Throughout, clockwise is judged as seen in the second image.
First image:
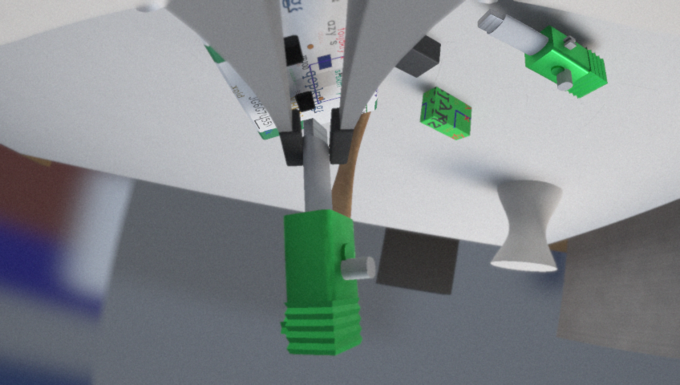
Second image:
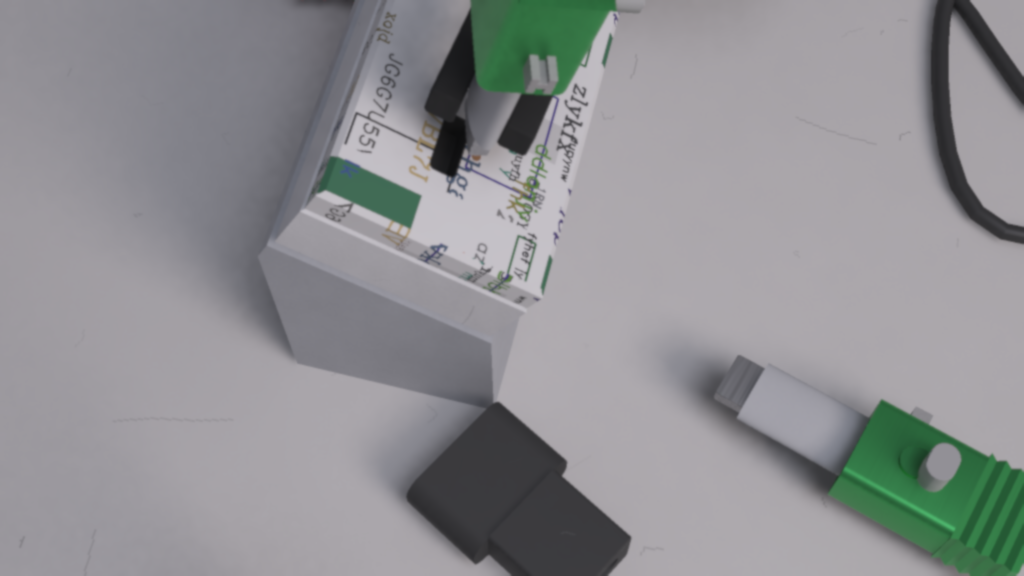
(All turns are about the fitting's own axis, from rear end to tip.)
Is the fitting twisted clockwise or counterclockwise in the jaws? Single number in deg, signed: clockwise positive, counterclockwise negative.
-25

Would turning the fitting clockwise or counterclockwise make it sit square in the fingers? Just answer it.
clockwise
